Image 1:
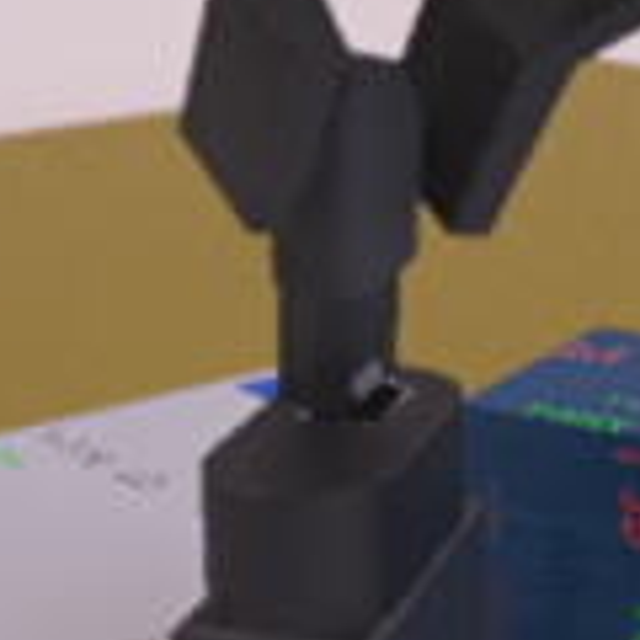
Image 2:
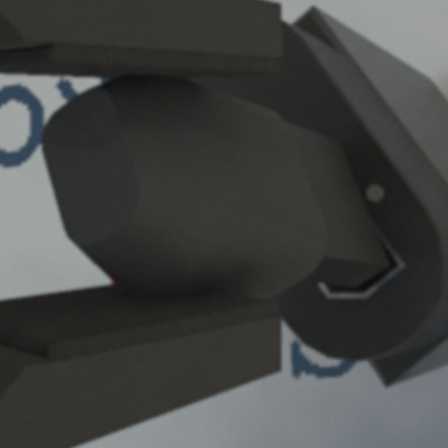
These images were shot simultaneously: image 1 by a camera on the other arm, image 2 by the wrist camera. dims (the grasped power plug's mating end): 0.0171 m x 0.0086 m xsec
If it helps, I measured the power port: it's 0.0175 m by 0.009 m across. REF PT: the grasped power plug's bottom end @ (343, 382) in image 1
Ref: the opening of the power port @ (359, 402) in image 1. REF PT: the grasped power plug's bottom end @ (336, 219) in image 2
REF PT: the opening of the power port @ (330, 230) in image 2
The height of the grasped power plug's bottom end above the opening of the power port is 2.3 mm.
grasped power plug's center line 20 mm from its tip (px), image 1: (346, 229)
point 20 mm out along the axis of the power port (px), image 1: (358, 241)
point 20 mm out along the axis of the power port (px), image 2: (253, 224)
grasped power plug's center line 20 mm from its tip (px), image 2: (231, 196)
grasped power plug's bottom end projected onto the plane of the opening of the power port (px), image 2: (343, 220)
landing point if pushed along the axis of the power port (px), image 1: (343, 400)

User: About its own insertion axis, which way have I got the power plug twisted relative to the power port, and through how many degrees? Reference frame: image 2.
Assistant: Clockwise, through 10 degrees.

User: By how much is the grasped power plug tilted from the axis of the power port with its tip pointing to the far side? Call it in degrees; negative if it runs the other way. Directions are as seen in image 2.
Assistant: -9

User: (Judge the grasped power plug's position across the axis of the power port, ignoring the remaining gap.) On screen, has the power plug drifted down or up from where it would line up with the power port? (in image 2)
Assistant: Up

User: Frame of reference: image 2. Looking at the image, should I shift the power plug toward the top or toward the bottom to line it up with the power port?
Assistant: Shift it toward the bottom of the image.

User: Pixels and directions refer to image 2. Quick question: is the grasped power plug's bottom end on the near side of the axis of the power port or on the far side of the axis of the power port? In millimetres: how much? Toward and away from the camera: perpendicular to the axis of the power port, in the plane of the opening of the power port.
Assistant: near side, 1.5 mm

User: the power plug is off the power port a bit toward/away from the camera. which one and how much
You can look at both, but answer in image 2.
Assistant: toward, 1.5 mm

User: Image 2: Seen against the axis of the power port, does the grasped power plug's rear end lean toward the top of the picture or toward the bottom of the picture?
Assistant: up

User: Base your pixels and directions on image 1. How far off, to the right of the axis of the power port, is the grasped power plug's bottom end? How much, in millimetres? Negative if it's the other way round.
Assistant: -2.0

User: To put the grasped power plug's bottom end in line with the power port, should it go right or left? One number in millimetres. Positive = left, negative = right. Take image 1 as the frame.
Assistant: -2.0
